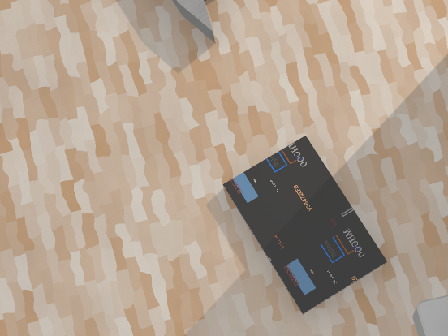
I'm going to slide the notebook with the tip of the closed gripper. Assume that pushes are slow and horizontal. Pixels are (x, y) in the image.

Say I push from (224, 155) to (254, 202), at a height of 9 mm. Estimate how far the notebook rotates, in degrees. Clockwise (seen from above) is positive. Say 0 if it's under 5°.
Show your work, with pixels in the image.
In the image, it goes mostly down.
The center of mass is at (304, 223).
The push's line passes left of the center of mass.
Pushing down, left of the center of mass, turns it counterclockwise.
Answer: -8
